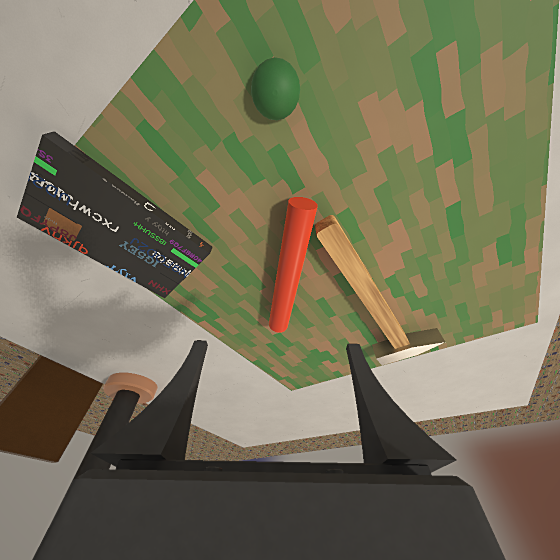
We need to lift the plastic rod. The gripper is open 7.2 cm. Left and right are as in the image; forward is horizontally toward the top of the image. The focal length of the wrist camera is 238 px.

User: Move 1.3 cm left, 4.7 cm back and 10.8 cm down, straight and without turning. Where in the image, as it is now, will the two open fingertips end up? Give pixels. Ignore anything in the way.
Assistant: [229, 275] and [302, 277]

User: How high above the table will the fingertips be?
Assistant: 3.3 cm

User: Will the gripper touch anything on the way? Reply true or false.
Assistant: false
